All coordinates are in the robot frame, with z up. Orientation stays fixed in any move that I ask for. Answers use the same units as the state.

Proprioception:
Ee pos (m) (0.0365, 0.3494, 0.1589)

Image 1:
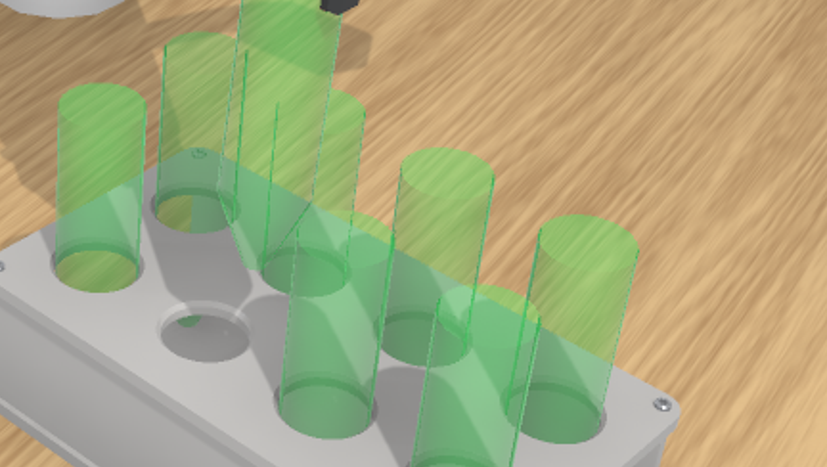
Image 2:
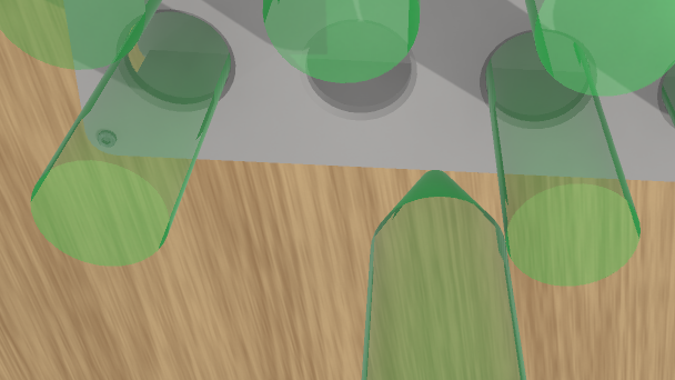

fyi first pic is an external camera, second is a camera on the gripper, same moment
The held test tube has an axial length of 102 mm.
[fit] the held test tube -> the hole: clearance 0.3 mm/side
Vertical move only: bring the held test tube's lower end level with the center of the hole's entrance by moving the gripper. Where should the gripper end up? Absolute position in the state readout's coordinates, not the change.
(0.0365, 0.3494, 0.1226)

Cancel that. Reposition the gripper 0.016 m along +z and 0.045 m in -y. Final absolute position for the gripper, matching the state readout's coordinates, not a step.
(0.0365, 0.3044, 0.1749)
